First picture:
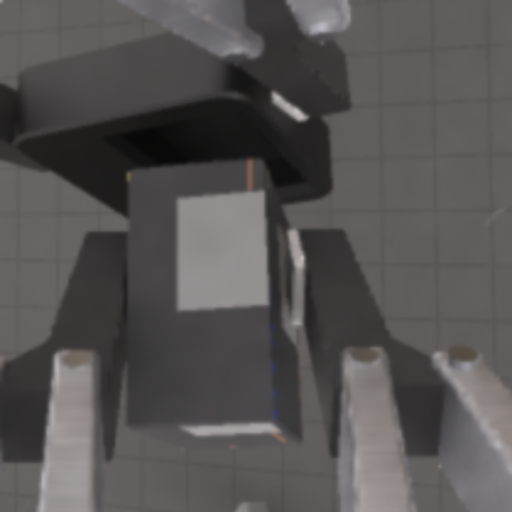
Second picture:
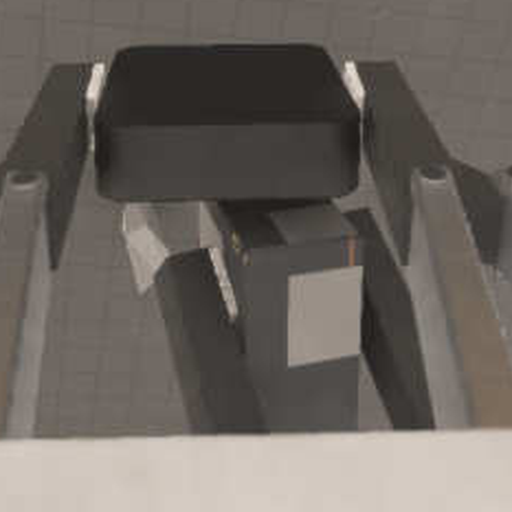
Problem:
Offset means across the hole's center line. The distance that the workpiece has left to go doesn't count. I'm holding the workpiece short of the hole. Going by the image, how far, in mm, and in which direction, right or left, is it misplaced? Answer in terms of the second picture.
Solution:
3.3 mm, right
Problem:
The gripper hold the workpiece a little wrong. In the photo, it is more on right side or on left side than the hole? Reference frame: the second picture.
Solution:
Right side
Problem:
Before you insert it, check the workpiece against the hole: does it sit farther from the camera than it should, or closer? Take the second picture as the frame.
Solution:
Closer
